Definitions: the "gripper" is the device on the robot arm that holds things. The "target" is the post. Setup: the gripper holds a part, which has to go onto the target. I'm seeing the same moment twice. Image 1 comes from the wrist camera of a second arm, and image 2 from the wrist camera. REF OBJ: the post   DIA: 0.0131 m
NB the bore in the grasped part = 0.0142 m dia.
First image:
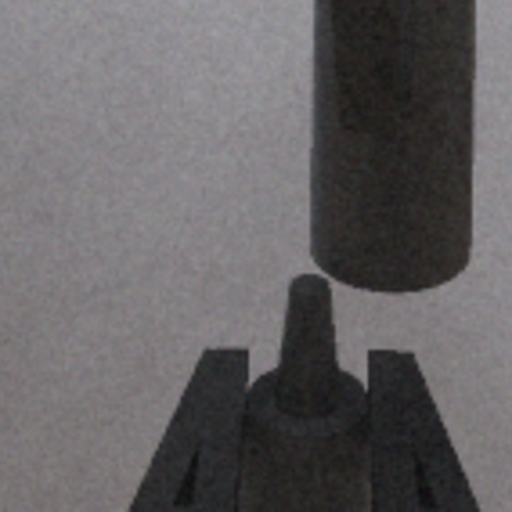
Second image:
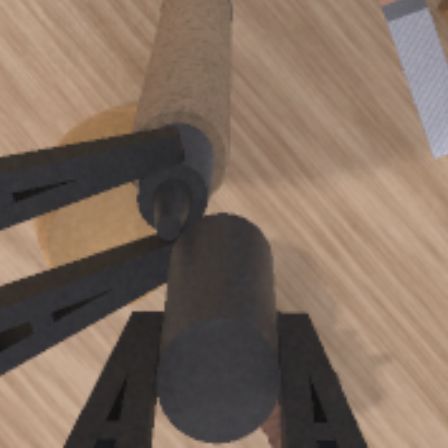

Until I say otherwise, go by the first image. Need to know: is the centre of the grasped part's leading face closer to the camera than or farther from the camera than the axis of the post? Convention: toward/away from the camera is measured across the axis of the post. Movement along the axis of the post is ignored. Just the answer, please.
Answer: farther

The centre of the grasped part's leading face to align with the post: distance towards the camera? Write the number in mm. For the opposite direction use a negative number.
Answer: 6
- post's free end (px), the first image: [309, 284]
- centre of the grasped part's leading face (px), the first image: [390, 251]
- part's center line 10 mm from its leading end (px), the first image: [392, 152]
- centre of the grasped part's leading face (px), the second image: [221, 263]
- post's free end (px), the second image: [168, 227]
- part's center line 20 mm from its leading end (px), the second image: [219, 331]
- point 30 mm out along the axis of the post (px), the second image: [155, 329]
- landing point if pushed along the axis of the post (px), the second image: [221, 263]
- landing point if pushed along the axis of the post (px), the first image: [390, 253]

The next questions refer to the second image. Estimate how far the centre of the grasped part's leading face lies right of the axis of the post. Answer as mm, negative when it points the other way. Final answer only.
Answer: 9

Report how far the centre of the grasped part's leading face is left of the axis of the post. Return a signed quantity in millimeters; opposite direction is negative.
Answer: -9
